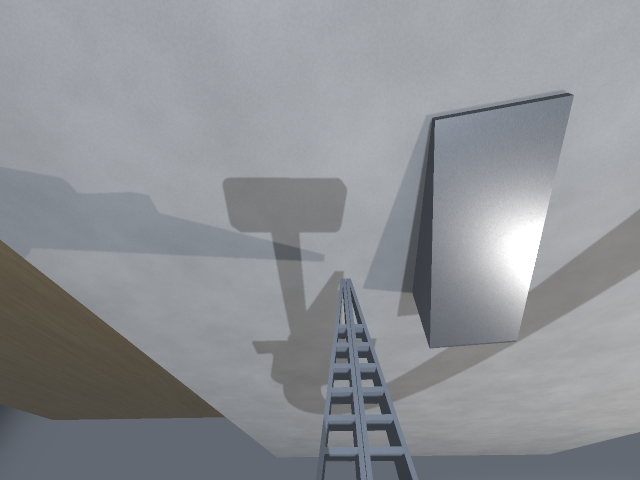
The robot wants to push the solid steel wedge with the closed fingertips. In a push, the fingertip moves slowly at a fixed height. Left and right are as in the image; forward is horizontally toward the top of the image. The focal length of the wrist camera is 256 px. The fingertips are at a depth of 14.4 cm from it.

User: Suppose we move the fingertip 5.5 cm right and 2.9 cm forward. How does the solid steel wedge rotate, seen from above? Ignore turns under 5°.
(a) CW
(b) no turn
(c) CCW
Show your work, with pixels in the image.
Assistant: The push goes from [345, 281] to [462, 245].
In the image, it goes mostly right.
The center of mass is at [468, 264].
The push's line passes above the center of mass.
Pushing right, above the center of mass, turns it clockwise.
Answer: a
